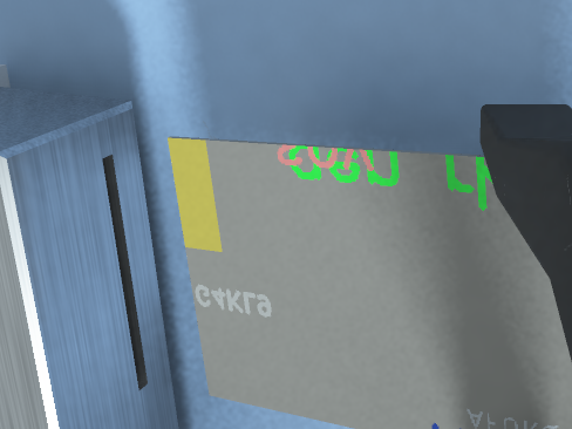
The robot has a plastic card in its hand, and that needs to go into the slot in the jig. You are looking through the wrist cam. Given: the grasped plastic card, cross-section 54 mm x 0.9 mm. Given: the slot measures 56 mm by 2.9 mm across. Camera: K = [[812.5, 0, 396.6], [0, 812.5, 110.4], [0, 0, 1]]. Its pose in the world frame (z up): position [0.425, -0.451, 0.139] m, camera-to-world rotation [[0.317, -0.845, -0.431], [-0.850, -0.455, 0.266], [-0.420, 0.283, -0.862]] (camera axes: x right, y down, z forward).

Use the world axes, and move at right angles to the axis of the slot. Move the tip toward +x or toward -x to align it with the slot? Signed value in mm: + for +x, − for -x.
-9.5
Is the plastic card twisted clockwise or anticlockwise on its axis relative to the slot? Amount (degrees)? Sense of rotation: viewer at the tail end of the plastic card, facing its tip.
clockwise, 1°
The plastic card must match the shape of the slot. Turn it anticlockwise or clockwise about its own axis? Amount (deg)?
anticlockwise, 1°
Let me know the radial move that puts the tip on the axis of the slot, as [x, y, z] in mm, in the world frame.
[-9.5, -4.1, -8.2]
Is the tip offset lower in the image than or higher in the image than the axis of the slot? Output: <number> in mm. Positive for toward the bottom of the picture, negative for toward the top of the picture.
-3.8
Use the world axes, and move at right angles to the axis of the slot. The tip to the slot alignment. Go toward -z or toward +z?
-z
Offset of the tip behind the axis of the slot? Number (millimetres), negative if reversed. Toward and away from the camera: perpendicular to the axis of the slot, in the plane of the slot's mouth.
-12.6
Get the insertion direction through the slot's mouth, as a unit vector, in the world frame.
[-0.39, 0.92, 0.00]
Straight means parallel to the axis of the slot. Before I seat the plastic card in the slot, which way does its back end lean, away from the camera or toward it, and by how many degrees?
Toward the camera, by 2 degrees.
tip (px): (189, 271)
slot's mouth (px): (126, 277)
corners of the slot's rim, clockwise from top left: (102, 158), (112, 154), (147, 383), (139, 391)
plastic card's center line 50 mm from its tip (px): (429, 306)
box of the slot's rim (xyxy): [102, 154, 147, 391]
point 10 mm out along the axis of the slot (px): (162, 285)
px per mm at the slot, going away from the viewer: 3.1
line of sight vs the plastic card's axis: 52°
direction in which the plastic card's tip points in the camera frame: [-0.90, -0.03, 0.43]
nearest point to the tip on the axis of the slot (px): (221, 298)
